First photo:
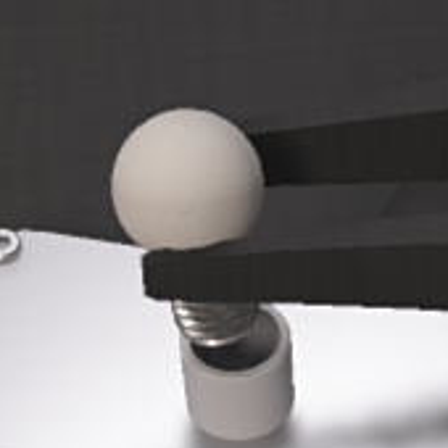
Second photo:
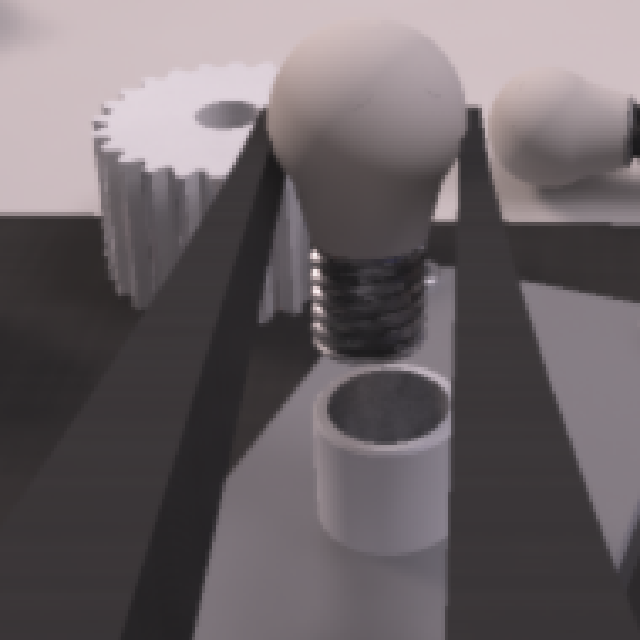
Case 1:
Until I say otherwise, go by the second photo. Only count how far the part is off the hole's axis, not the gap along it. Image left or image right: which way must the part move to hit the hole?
Image right
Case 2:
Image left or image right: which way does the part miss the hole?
Image left
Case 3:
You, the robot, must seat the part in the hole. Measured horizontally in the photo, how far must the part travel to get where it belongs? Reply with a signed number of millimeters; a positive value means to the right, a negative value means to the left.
+2 mm
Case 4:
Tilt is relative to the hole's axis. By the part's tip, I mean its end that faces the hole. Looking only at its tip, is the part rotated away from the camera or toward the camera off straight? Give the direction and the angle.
Toward the camera, 5°
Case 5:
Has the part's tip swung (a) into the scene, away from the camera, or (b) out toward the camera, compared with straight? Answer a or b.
b
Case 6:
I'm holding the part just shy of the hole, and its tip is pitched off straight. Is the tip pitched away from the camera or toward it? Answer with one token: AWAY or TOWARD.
TOWARD
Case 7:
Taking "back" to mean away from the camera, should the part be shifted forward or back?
forward
